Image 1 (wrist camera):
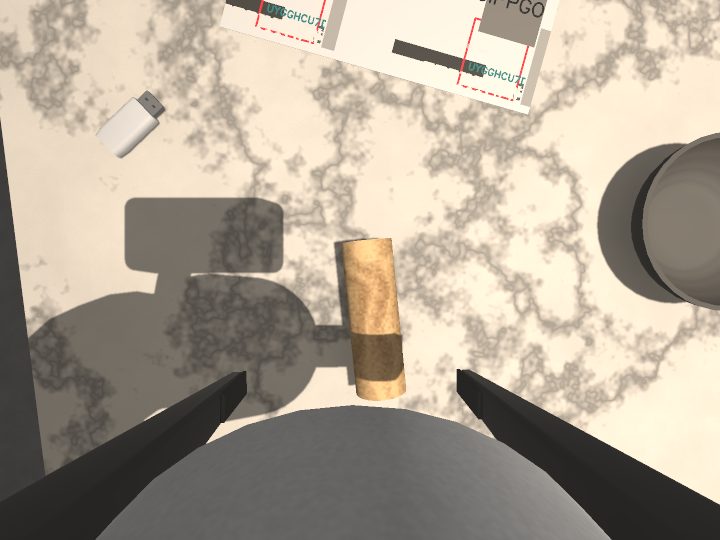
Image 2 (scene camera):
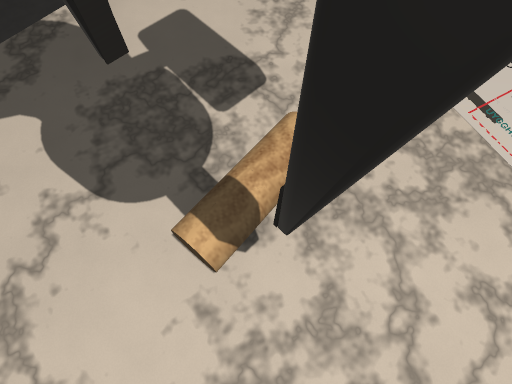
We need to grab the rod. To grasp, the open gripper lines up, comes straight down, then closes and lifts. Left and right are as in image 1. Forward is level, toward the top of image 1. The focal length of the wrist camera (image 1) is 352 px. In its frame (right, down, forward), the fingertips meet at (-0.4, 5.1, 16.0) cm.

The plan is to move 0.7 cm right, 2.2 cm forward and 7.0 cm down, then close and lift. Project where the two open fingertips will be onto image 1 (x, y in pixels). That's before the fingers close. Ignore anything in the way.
(290, 311) and (436, 310)

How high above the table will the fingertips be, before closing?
0.6 cm

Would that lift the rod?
Yes

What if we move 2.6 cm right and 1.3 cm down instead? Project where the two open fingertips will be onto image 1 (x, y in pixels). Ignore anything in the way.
(307, 372) and (499, 370)

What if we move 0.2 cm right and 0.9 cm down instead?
(256, 375) and (454, 373)

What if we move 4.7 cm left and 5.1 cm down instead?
(192, 353) and (353, 351)

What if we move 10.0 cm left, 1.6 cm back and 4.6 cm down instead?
(96, 384) and (262, 382)
